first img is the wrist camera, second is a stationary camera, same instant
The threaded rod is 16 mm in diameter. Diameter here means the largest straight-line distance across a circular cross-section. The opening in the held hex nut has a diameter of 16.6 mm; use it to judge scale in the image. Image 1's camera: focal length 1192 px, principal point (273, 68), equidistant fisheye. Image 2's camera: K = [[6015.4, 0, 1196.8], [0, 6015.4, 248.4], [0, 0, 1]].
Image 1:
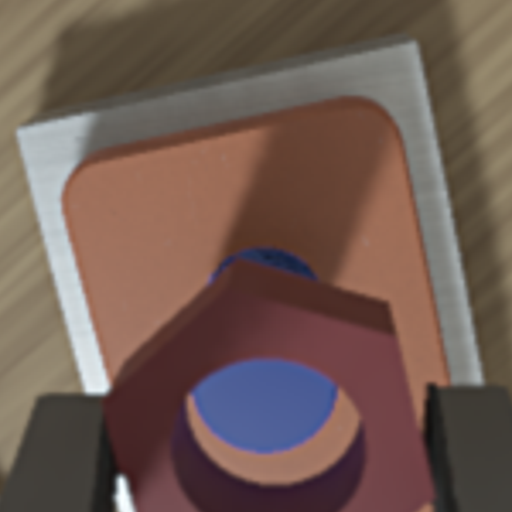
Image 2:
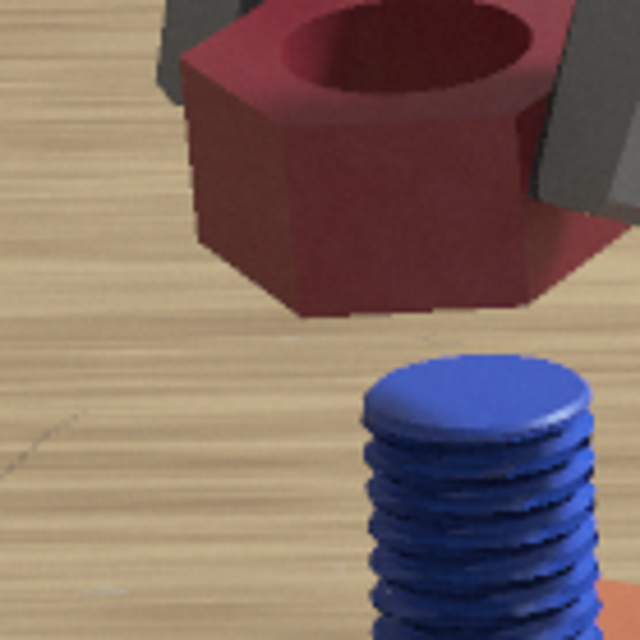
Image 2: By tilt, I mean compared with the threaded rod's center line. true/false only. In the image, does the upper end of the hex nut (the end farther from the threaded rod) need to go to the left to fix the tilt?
false

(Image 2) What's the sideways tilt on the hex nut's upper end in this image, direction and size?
Left, 1.8°

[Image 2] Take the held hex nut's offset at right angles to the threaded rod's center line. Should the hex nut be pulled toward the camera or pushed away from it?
pushed

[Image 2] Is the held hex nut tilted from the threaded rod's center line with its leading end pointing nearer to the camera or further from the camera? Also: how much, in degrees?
further, 5.4 deg

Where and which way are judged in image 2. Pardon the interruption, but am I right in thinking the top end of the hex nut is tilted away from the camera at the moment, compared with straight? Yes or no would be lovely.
No
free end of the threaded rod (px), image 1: (265, 390)
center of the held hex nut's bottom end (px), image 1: (274, 403)
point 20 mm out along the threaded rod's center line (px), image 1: (265, 473)
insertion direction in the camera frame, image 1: [-0.01, -0.12, 0.99]
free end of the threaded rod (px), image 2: (476, 390)
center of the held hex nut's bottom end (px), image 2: (422, 233)
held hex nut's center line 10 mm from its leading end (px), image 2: (410, 95)
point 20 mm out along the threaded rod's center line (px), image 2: (463, 107)
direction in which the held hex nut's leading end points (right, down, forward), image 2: [0.02, 0.91, 0.41]
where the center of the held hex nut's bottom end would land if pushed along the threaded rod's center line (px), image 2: (430, 401)
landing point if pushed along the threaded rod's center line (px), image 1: (273, 359)

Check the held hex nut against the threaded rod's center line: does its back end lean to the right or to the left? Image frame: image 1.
left

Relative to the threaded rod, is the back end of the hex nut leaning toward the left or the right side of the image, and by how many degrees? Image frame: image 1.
Toward the left side, 2.6 degrees
